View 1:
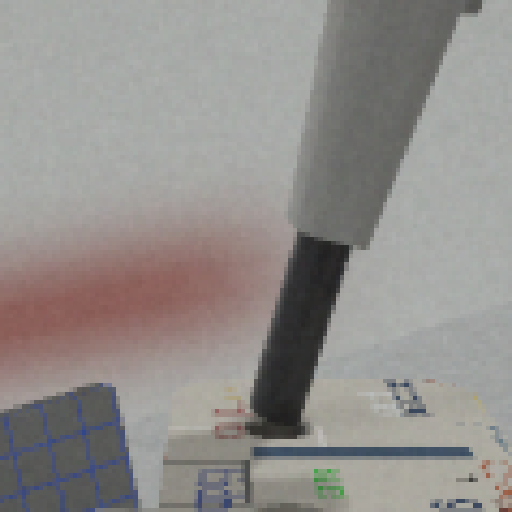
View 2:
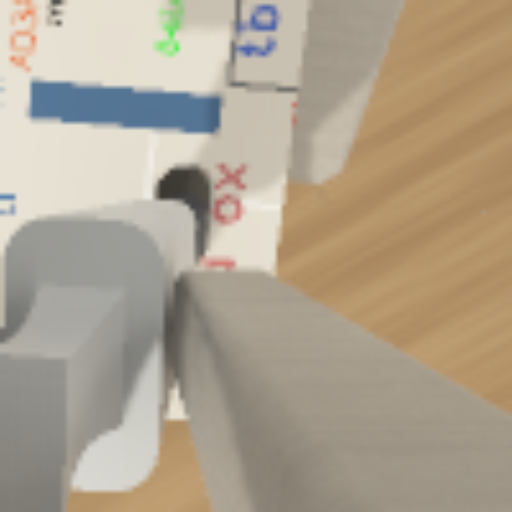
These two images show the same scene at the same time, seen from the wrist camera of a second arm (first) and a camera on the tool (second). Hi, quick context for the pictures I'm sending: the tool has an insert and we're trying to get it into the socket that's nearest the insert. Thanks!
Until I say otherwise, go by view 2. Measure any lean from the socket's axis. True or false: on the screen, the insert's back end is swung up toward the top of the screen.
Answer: True
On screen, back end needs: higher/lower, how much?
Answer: Lower, 2°
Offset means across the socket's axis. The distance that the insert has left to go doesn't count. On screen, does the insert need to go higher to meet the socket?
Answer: Yes
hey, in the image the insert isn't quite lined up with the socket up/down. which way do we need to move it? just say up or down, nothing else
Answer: up
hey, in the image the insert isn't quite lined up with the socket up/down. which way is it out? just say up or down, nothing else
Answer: down
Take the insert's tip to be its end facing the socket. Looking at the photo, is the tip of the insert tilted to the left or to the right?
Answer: To the right.
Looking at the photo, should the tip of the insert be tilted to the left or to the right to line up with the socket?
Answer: To the left.
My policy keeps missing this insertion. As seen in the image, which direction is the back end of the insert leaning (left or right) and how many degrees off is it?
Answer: Left, 15 degrees
